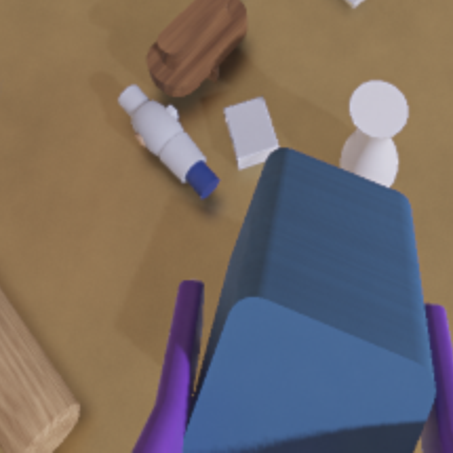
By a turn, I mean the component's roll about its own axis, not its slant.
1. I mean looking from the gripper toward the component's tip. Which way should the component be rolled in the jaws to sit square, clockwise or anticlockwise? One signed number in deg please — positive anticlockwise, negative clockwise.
15.3
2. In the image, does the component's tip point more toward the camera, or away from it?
Away
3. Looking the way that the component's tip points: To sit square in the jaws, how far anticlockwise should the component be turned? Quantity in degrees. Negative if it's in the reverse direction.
15.3
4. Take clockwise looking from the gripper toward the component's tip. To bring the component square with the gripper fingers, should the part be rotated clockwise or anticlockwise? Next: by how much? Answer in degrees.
Anticlockwise, 15.3°
